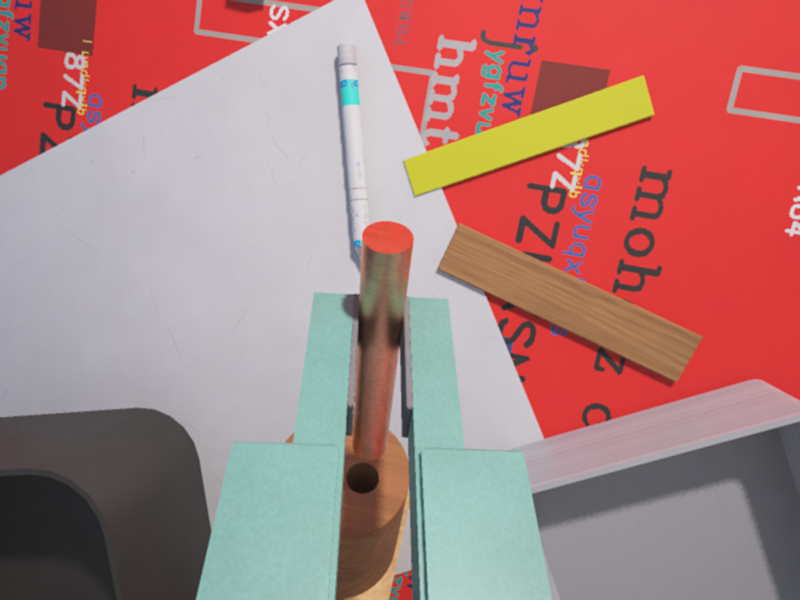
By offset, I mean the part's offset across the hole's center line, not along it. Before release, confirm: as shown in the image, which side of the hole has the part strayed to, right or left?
Right
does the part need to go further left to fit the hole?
yes
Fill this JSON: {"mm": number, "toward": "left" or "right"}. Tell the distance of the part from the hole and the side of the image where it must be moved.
{"mm": 1.4, "toward": "left"}
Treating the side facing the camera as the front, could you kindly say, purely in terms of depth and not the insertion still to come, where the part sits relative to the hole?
In front of it
